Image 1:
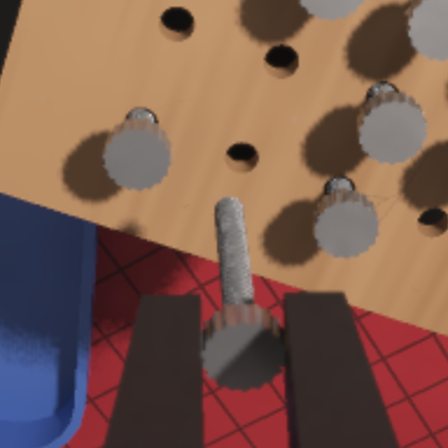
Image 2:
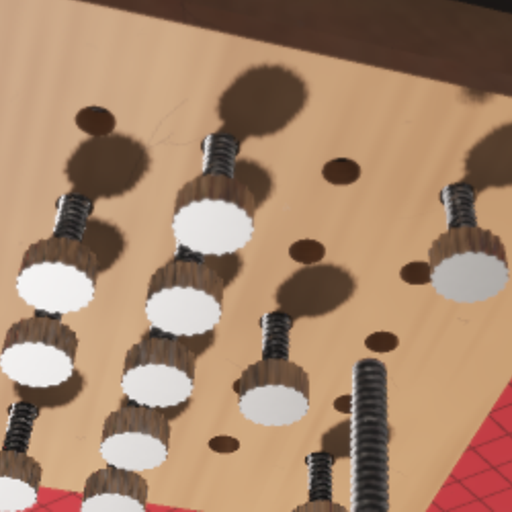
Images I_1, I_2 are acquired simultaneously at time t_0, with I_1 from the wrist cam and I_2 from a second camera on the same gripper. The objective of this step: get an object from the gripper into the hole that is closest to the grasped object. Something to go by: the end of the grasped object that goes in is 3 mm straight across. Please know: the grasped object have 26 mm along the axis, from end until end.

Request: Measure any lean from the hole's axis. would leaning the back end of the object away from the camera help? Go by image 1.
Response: no
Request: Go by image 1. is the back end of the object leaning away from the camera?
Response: yes
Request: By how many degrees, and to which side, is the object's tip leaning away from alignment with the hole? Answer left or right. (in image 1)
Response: 2 degrees, left
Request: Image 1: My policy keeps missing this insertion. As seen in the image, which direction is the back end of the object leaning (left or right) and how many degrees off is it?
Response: Right, 2 degrees
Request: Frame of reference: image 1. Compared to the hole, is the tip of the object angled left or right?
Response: Left.
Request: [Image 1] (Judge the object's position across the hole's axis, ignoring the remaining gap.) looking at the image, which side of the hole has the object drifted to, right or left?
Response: left
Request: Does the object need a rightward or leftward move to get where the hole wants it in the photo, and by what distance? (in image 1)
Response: Rightward, 1.6 mm
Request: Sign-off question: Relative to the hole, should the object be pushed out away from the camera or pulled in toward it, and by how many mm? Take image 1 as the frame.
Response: Out away from the camera, 3.2 mm
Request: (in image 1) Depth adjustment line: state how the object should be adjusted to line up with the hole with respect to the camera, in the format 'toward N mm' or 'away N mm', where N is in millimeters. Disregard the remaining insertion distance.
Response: away 3.2 mm
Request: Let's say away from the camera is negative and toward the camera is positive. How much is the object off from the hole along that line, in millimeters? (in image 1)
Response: +3.2 mm
